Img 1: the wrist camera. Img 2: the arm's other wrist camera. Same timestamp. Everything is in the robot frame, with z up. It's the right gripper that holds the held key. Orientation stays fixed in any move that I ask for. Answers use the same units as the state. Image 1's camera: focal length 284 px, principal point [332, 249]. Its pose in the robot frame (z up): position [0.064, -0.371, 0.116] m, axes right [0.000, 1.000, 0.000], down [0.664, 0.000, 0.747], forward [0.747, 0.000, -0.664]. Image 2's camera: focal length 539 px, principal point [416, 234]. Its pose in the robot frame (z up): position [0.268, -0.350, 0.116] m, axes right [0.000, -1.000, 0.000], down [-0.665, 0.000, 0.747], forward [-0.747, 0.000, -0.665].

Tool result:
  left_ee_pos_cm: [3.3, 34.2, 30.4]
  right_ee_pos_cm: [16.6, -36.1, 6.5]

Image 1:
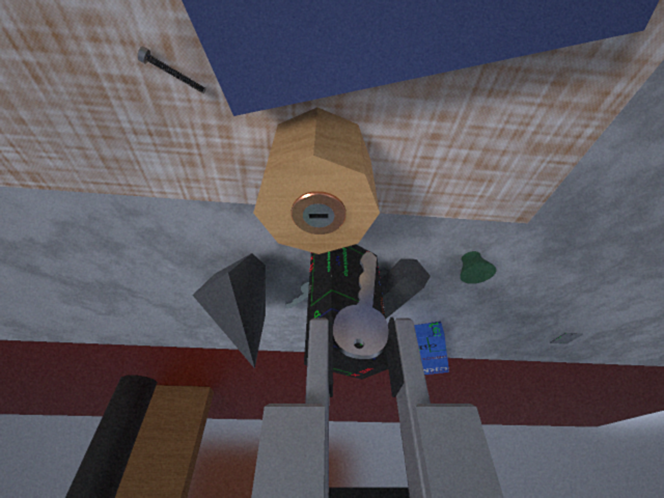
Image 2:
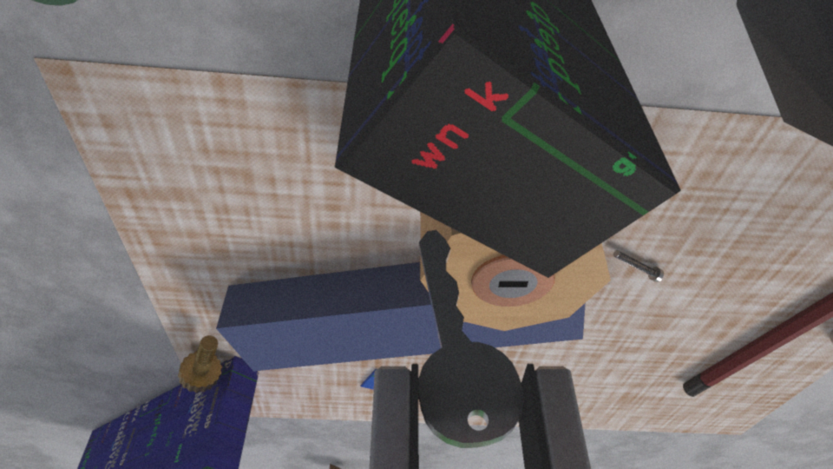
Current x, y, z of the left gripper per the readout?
[3.3, 34.2, 30.4]
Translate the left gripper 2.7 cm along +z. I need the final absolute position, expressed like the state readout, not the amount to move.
[3.3, 34.2, 33.1]
